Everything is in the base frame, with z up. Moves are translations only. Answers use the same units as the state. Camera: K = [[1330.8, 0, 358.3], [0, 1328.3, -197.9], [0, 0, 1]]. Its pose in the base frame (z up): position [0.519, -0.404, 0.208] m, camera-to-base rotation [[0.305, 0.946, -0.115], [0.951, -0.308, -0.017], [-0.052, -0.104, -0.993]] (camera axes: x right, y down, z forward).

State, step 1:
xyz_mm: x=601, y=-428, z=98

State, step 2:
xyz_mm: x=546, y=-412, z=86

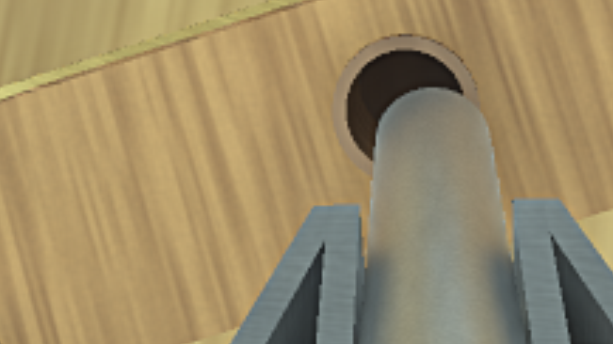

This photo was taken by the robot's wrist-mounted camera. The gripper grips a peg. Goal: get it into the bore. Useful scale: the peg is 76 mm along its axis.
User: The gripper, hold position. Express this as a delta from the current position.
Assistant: x=0, y=0, z=0

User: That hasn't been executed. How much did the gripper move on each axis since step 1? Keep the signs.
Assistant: x=-55, y=16, z=-12

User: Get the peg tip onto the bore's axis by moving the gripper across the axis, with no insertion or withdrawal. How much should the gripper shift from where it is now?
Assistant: x=-4, y=-2, z=0
